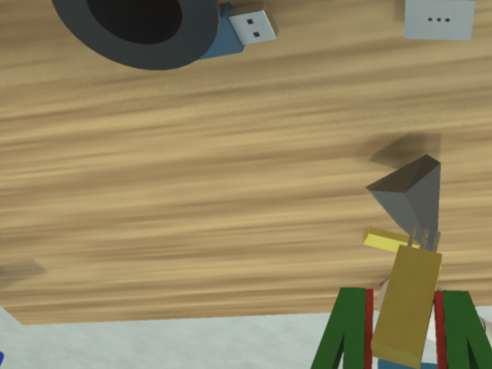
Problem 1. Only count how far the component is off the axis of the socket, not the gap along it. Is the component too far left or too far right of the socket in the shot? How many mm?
Left, 3.8 mm
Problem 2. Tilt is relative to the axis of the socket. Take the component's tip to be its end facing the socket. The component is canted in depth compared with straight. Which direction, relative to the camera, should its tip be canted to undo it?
Toward the camera
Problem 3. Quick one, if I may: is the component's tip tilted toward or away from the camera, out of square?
Away
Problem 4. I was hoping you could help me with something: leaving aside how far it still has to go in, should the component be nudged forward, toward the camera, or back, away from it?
back
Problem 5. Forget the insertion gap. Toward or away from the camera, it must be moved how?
Away from the camera
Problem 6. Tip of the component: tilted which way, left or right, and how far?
10° to the right
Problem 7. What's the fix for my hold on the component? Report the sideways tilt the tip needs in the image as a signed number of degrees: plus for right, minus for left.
-10°
